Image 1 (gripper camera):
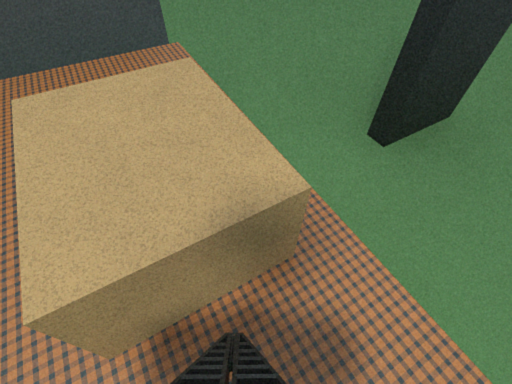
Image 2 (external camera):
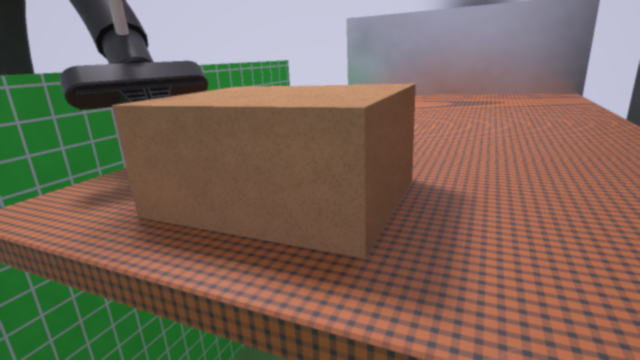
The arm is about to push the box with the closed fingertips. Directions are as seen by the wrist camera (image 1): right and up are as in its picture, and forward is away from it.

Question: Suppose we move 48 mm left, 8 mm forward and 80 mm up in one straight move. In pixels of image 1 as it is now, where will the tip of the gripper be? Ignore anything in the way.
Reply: (154, 193)

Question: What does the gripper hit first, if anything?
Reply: The box
